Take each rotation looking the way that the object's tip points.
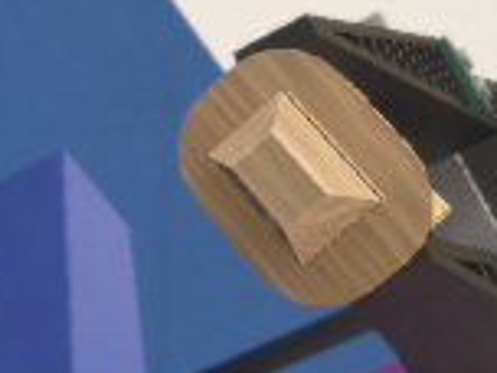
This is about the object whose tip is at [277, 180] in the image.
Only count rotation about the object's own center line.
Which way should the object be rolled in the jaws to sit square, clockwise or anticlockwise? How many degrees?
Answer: 14° anticlockwise
